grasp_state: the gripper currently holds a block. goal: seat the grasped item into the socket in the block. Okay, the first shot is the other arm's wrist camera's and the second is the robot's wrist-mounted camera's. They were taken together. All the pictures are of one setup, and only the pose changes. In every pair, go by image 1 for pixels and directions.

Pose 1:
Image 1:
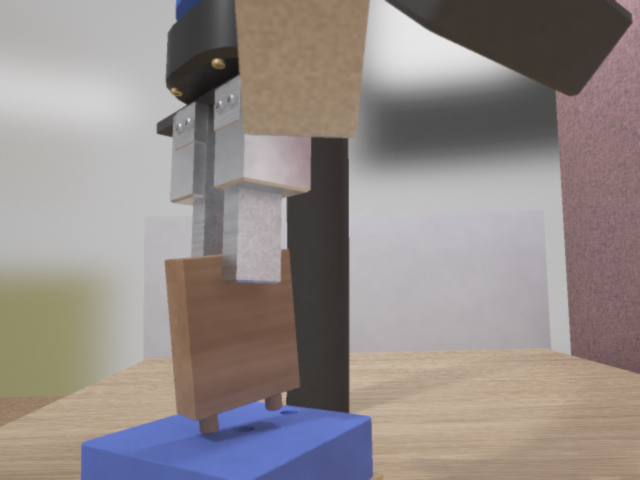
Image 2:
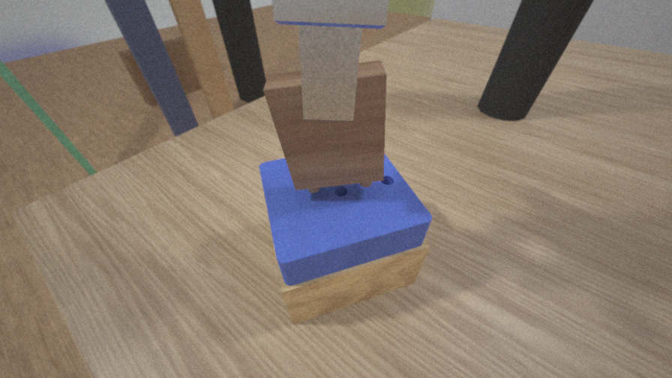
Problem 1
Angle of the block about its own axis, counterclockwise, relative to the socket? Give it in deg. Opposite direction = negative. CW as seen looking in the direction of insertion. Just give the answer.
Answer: -15.9
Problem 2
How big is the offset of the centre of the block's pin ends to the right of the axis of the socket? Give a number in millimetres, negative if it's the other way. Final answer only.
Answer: -9.9
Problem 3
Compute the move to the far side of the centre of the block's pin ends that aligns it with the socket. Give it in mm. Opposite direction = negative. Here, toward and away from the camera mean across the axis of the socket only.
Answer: 12.0
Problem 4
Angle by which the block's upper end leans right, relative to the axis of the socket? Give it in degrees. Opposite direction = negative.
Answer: -4.0
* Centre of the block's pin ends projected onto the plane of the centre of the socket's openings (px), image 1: [243, 429]
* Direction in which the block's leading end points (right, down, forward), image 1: [0.08, 1.00, 0.00]

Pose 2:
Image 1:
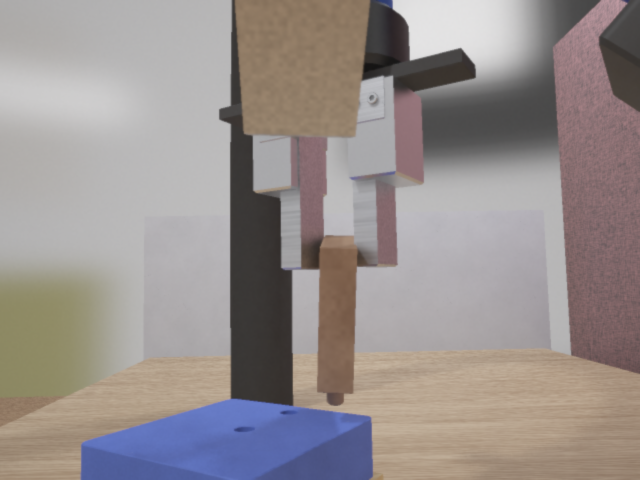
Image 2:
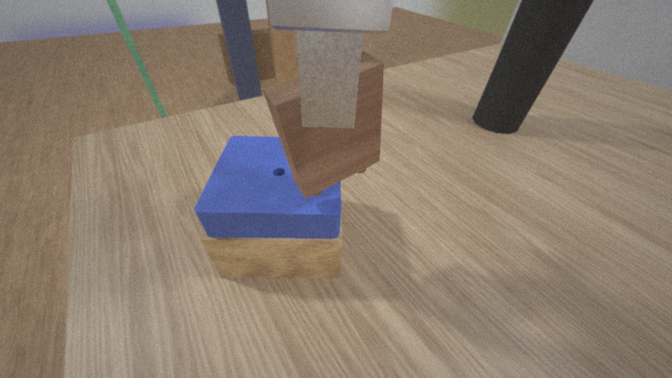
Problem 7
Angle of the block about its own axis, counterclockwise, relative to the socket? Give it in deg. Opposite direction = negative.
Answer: 29.0
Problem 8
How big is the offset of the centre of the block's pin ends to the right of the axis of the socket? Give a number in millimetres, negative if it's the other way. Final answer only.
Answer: 29.0
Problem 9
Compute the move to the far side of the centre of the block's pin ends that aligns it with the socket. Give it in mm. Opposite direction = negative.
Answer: -9.4
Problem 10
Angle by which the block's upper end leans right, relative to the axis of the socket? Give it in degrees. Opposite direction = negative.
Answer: 1.9
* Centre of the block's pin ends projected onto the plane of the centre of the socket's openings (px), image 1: [336, 412]
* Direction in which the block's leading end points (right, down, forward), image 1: [-0.02, 0.99, 0.11]

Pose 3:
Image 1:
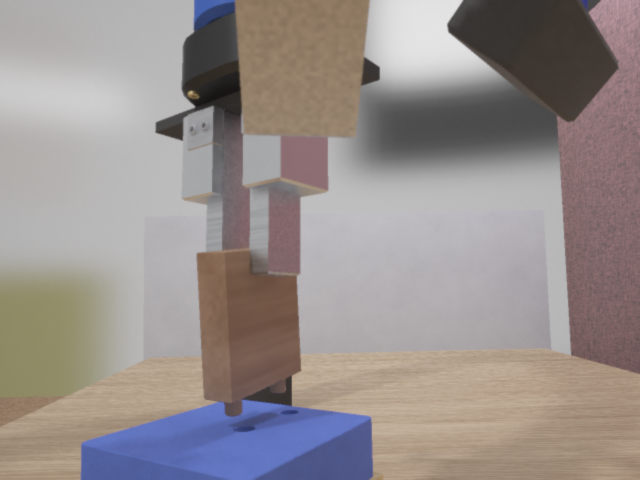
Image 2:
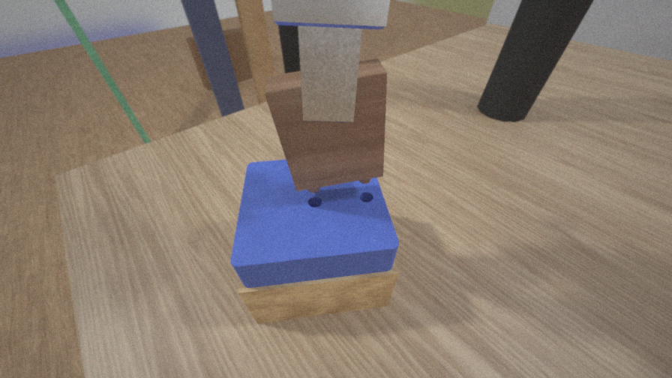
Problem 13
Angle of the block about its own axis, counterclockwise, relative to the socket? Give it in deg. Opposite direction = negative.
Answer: 0.8
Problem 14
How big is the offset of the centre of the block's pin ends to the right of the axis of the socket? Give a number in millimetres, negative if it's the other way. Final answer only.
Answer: -4.5
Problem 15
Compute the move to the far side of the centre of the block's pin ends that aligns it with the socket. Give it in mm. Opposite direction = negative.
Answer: -3.4
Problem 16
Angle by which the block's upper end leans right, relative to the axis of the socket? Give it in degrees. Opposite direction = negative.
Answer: -2.1
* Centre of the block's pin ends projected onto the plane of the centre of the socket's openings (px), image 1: [257, 418]
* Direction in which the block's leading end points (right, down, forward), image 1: [0.05, 1.00, 0.02]
